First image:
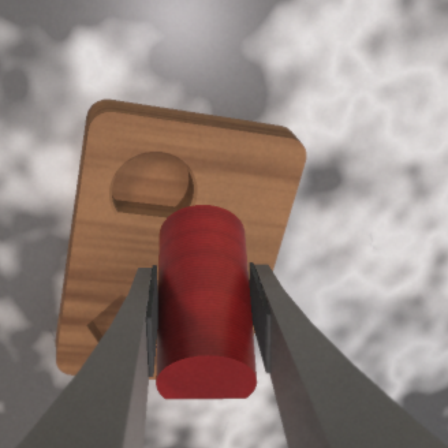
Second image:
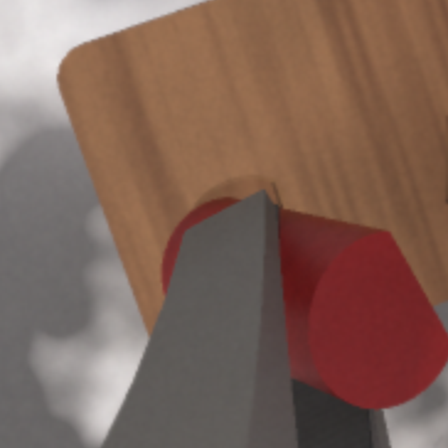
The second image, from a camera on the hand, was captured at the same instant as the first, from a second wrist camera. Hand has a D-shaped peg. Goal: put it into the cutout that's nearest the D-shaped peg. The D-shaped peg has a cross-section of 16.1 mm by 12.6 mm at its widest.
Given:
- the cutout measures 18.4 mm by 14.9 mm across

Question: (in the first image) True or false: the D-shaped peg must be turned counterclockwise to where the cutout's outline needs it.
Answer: False
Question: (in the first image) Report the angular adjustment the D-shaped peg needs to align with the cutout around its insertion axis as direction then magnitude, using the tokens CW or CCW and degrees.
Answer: CW 14
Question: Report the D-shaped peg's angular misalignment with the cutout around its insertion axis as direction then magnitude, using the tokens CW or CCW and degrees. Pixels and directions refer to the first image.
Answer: CCW 14
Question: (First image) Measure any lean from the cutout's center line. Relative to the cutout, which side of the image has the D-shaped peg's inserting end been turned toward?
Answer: Right
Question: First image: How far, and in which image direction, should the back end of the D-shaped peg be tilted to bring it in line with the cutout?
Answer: 14° to the right
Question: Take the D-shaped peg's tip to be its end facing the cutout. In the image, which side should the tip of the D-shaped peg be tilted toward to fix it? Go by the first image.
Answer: Left
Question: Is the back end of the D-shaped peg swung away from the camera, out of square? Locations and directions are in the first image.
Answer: Yes
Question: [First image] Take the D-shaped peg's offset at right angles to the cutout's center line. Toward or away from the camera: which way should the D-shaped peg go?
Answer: Away from the camera
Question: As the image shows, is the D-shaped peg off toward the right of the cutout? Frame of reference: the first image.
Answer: Yes
